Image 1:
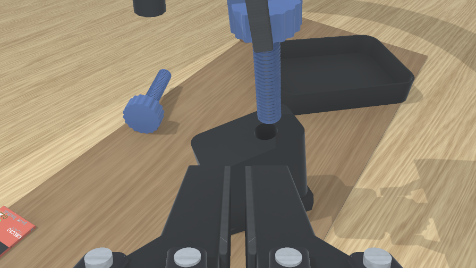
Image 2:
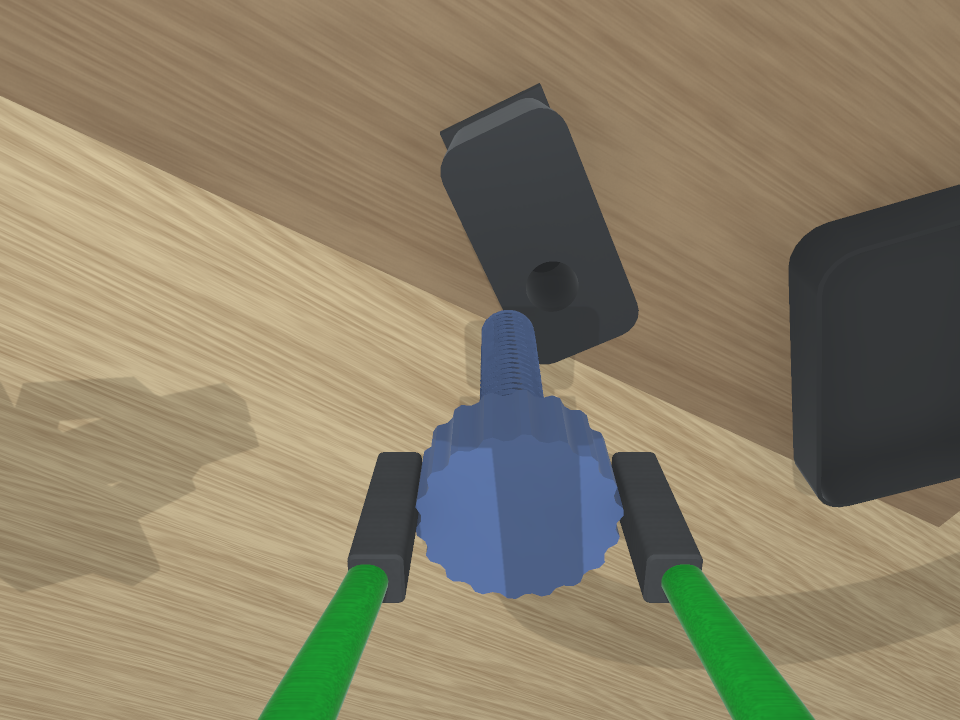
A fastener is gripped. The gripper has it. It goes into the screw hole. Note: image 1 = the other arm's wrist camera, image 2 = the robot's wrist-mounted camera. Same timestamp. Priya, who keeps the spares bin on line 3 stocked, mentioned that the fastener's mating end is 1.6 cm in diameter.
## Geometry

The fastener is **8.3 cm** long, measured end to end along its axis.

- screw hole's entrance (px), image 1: (265, 131)
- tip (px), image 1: (269, 116)
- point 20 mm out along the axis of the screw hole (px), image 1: (262, 111)
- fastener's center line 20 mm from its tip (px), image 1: (268, 92)
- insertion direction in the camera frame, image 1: [0.15, 0.69, 0.71]
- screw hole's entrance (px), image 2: (552, 286)
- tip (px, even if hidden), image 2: (507, 333)
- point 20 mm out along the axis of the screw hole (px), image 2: (557, 306)
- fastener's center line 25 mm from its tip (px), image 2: (510, 373)
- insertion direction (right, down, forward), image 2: [0.00, -0.39, 0.92]
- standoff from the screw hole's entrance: 29.4 mm
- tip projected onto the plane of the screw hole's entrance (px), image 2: (505, 301)
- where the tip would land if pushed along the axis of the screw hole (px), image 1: (273, 146)
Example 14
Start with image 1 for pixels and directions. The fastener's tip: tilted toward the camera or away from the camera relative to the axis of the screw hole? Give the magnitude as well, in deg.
0 degrees
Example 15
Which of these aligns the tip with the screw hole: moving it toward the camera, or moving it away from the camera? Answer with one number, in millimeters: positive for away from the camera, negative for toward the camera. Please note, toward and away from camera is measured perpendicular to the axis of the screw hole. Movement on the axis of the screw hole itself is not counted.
15.7
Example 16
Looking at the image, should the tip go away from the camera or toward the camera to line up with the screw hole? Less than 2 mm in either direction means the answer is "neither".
away
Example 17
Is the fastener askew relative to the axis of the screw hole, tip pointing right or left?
left
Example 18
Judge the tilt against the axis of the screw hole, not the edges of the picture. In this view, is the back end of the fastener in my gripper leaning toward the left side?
No
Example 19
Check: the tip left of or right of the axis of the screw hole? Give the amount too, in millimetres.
3.8 mm right
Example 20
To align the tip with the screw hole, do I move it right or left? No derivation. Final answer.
left
